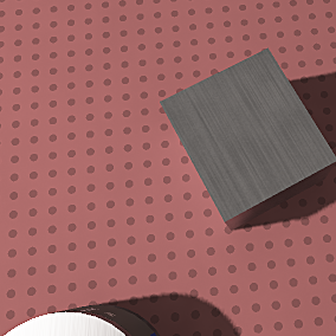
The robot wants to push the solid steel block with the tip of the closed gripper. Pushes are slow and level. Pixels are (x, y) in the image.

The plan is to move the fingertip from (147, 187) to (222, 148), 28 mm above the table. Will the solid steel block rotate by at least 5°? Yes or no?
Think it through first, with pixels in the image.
In the image, it goes mostly right.
The center of mass is at (248, 143). Projected to the push's height, it's at (248, 137).
The push's line passes through the center of mass.
Pushing right, through the center of mass, slides it with almost no turn.
Answer: No
